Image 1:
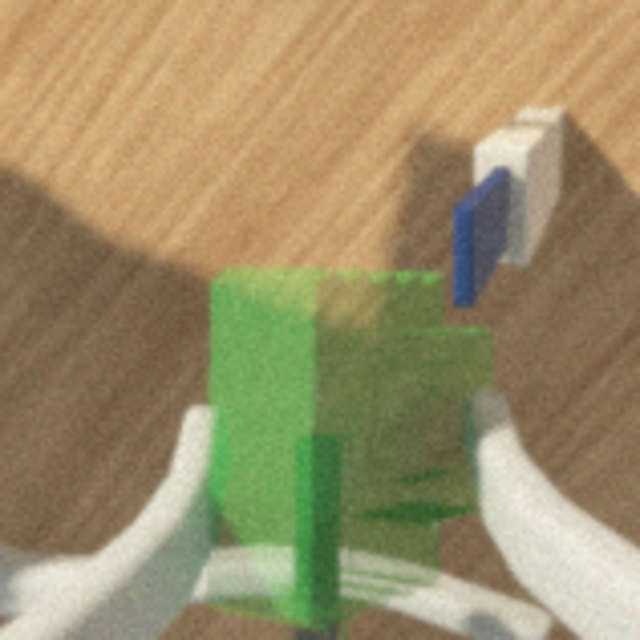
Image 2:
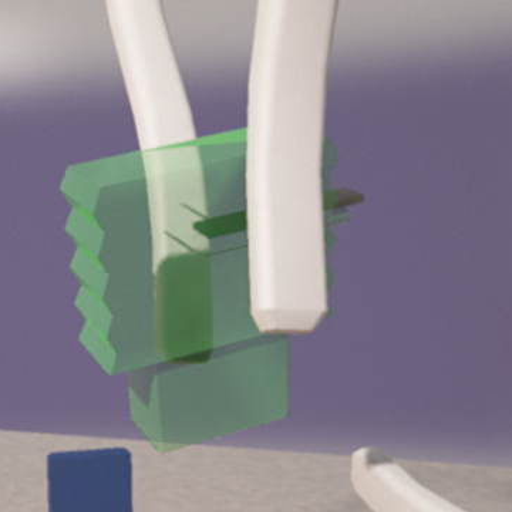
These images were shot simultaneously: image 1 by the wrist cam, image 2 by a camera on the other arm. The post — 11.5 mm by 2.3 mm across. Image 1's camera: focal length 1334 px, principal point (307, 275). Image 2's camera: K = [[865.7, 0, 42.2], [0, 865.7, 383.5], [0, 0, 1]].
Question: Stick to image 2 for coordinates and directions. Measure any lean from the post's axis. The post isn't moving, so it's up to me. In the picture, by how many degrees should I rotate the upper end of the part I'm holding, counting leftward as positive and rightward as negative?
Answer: -3°

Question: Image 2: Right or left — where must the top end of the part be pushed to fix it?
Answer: It must be pushed to the right.

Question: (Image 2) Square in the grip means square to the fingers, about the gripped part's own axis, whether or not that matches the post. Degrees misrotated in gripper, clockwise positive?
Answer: +5°

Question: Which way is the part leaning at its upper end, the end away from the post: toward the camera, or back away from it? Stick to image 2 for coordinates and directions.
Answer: Toward the camera

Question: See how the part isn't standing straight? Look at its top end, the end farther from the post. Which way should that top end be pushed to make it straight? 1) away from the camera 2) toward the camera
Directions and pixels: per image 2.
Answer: 1

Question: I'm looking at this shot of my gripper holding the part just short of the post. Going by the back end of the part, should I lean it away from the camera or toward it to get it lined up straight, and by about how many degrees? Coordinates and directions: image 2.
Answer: Away from the camera, 21°

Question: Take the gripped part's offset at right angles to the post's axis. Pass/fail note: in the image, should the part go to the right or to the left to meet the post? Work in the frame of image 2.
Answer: To the left

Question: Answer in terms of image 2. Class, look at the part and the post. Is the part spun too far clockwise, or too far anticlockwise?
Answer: anticlockwise

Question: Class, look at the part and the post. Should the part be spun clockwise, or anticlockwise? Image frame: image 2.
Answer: clockwise

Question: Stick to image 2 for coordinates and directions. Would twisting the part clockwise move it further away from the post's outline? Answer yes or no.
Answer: No

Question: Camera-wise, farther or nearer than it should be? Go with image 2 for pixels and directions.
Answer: Farther

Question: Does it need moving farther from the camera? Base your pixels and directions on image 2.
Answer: No.
